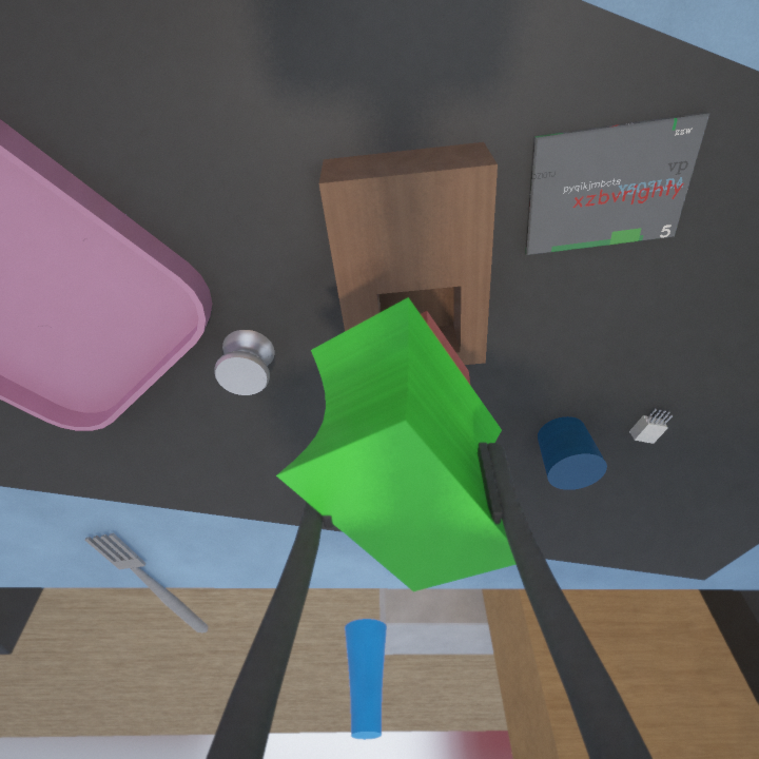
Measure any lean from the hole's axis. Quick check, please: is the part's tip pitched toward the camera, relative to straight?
No

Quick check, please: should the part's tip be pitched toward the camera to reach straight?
Yes

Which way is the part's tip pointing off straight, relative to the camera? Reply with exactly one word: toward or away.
away

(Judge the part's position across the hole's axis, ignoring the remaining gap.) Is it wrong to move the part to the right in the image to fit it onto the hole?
No

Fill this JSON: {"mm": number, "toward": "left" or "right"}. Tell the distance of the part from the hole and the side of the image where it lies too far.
{"mm": 4.6, "toward": "left"}

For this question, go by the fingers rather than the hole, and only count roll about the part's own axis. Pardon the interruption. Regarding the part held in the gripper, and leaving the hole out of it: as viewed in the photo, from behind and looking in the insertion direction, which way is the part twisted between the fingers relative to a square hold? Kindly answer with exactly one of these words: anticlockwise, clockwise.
anticlockwise

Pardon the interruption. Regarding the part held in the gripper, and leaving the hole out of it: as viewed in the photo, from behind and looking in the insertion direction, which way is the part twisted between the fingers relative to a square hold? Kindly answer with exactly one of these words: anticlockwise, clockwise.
anticlockwise

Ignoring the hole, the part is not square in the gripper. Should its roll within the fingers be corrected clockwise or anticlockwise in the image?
Clockwise

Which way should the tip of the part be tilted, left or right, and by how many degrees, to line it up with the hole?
Left, 4 degrees

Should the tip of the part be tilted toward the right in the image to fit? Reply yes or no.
no

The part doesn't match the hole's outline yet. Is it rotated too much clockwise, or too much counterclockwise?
It's rotated too much counterclockwise.
